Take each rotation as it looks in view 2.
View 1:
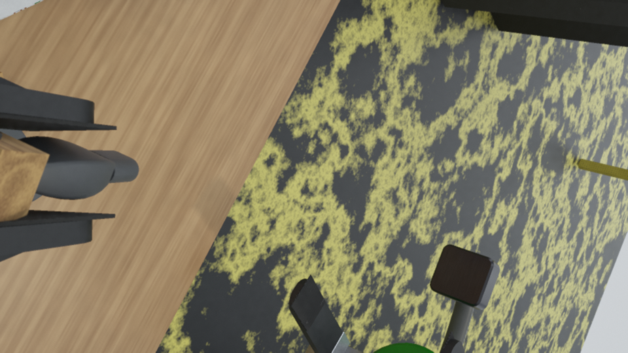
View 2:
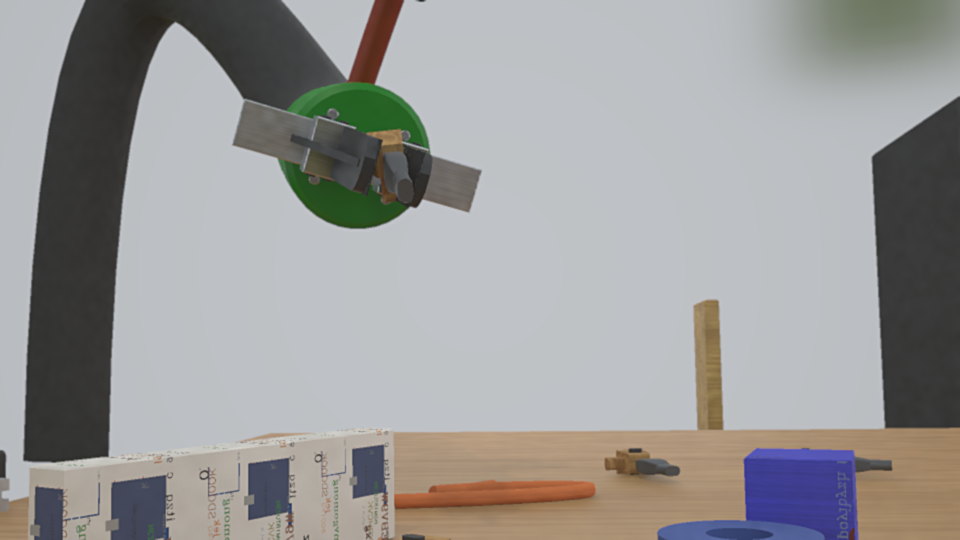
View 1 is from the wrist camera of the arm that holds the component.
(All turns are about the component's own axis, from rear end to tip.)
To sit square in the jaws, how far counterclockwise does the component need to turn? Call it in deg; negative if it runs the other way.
-22.7
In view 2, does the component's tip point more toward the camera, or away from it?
toward
